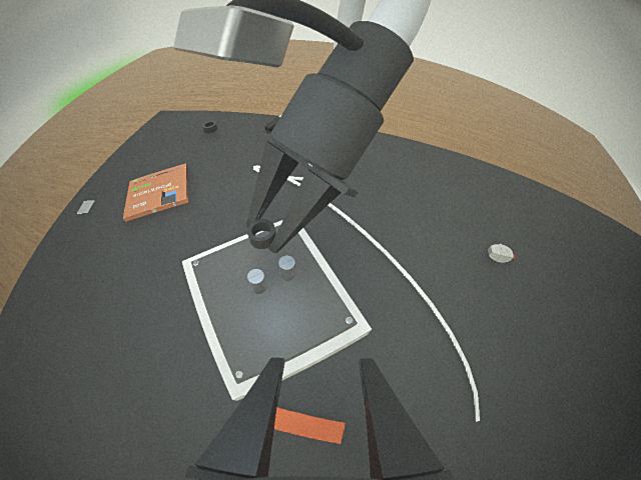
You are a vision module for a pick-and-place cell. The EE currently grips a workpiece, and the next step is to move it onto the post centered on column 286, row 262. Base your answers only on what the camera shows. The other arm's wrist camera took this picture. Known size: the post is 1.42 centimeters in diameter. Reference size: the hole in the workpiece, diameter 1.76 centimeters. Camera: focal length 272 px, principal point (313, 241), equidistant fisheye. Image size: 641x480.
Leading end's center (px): (263, 238)
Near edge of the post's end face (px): (288, 269)
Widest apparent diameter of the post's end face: 16 px
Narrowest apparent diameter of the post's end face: 14 px
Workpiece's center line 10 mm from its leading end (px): (261, 231)
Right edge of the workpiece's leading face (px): (276, 235)
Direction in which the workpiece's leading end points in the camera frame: [0.01, 0.61, 0.79]
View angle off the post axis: 31°
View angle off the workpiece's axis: 40°
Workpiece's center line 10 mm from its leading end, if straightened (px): (261, 231)
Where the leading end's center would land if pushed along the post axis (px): (263, 239)
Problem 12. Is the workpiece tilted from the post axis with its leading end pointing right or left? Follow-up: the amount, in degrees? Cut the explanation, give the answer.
Right, 2°
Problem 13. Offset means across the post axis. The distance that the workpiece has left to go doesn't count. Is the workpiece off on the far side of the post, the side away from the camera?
Yes
